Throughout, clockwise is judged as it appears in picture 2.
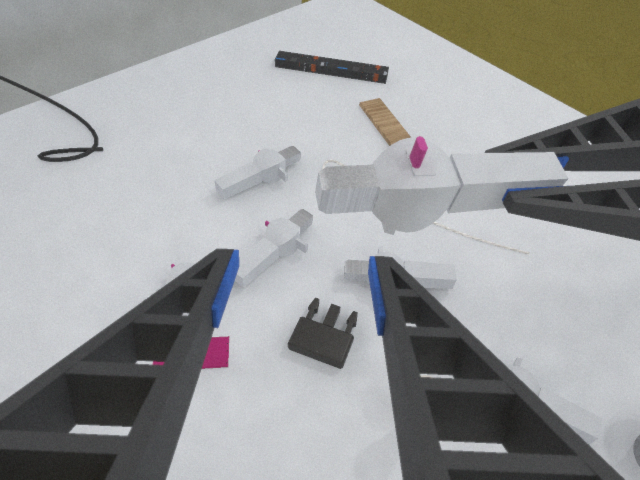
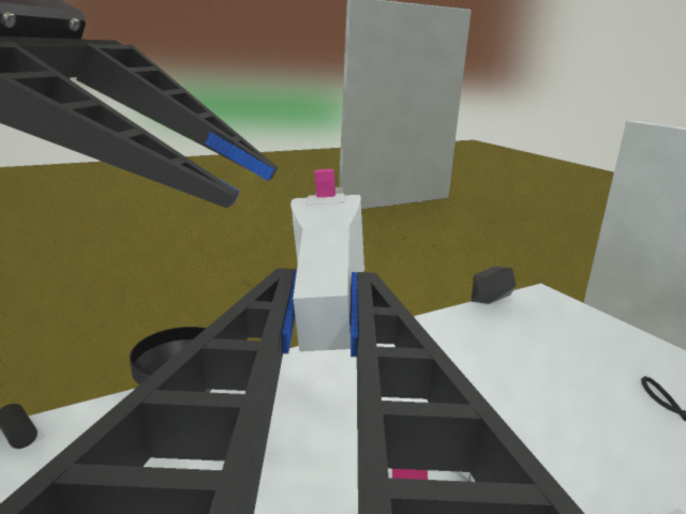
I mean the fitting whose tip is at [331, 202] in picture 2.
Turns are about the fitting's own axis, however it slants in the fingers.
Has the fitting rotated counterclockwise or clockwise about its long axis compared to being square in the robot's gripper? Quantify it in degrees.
6° counterclockwise
